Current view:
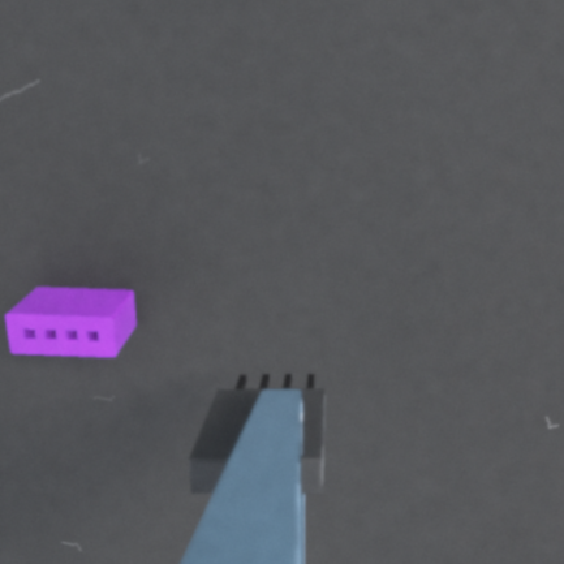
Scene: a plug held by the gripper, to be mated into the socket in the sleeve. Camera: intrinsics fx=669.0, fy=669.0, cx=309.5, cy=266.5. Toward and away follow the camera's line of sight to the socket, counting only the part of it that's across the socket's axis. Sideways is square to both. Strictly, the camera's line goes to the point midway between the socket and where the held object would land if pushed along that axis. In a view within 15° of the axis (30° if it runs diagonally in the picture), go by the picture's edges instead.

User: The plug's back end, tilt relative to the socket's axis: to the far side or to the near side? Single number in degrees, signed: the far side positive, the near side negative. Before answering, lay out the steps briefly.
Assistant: Tip at (277, 377)
10 mm back along its center line: (271, 405)
If it were straight, that would be at (271, 412)
The difference has a component of 6.4 px to the near side
At about 6.25 px/mm, that's 6.4 / 6.25 = 1.0 mm
Its back end leans asin(1.0 / 10) = 6° that way, so its tip points to the far side
So: -6
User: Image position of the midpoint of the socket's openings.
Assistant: (61, 335)
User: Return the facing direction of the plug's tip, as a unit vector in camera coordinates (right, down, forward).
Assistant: [0.04, -0.23, 0.97]
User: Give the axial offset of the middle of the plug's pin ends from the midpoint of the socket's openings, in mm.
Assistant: 6.5 mm
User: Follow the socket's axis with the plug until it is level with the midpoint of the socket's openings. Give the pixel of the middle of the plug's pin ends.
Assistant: (280, 357)
